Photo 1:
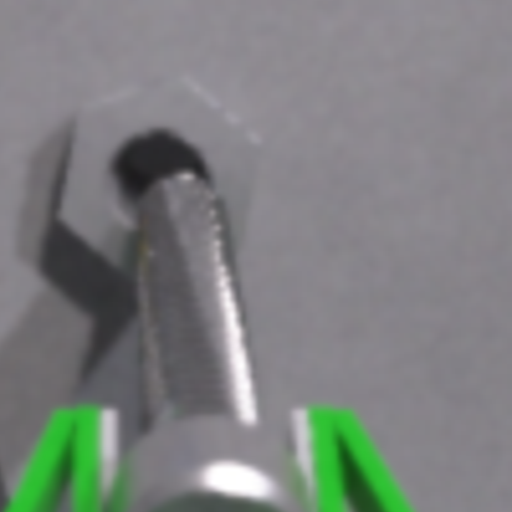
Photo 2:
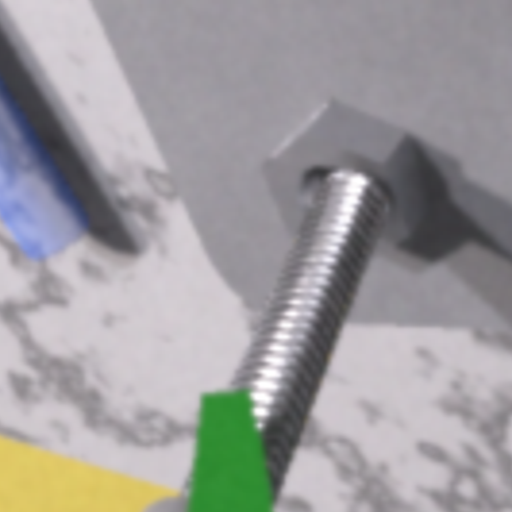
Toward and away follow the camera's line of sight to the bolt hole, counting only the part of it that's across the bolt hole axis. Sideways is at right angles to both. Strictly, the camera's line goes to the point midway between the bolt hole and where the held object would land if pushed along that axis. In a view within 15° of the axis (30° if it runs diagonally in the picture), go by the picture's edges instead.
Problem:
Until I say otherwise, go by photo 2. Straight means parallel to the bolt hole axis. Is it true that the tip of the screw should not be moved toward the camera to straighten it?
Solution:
No
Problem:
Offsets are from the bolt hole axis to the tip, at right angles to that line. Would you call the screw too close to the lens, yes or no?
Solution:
Yes
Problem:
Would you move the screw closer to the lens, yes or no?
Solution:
No
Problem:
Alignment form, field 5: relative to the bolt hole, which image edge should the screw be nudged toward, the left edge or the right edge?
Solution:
Left edge
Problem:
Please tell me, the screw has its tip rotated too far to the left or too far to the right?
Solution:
Too far to the left.
